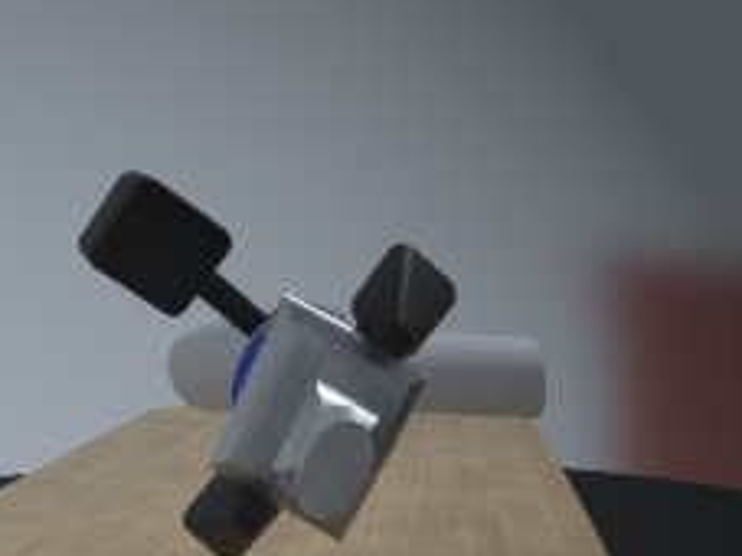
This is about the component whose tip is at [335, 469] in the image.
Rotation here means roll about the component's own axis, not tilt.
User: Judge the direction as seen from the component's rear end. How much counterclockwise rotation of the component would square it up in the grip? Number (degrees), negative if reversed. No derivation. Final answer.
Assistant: 13
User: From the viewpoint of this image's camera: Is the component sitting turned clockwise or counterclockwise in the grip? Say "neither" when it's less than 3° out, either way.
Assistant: Counterclockwise
